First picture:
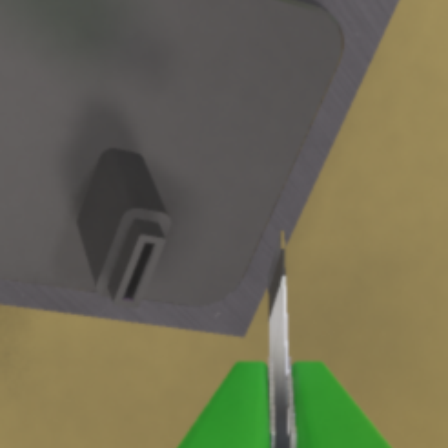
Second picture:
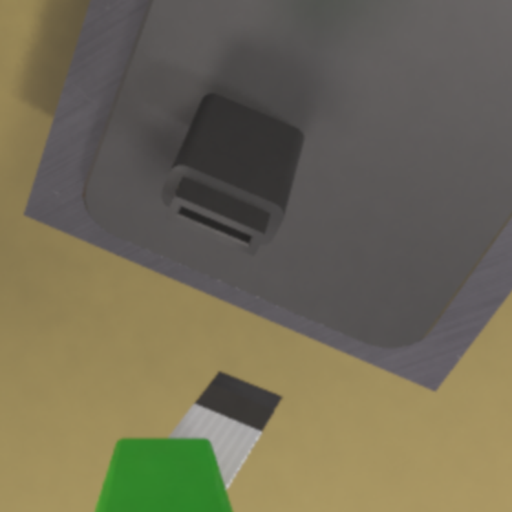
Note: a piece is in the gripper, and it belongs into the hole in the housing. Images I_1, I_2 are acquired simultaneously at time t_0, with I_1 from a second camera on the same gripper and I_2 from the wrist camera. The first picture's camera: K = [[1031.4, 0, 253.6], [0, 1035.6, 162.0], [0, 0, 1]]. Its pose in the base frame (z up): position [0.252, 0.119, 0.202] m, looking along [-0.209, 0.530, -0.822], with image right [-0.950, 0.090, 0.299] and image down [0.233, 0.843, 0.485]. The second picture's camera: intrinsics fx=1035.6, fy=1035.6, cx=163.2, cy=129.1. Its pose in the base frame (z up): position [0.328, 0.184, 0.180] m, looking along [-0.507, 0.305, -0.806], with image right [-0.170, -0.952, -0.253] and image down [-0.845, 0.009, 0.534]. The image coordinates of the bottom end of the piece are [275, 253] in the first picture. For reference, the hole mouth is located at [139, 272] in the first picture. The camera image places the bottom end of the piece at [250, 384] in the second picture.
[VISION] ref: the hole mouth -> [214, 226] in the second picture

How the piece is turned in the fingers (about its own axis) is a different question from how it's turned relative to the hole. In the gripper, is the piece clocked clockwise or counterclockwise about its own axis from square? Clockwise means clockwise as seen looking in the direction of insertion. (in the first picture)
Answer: Clockwise
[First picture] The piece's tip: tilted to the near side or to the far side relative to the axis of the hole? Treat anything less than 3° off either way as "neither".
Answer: neither
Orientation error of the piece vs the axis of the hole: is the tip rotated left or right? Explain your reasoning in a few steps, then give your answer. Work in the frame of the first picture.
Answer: Tip at [275, 253]
30 mm back along its center line: [279, 405]
If it were straight, that would be at [345, 377]
The difference has a component of 71.4 px left
At about 7.32 px/mm, that's 71.4 / 7.32 = 9.8 mm
Its tail end leans asin(9.8 / 30) = 19° that way, so its tip points right
Final answer: Right
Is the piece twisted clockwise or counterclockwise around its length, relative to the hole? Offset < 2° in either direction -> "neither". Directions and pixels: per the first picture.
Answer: Counterclockwise
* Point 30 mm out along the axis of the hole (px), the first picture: [182, 392]
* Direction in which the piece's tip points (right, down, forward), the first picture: [0.00, -0.62, 0.78]
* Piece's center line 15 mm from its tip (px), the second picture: [214, 436]
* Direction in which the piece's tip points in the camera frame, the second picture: [0.40, -0.25, 0.88]
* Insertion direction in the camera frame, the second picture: [0.25, -0.53, 0.81]
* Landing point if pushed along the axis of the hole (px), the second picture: [263, 334]
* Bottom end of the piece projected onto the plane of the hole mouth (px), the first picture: [255, 218]
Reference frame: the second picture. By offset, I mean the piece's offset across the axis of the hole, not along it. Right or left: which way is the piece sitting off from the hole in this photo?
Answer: right
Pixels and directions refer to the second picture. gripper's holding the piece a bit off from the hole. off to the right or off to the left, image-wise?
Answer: to the right
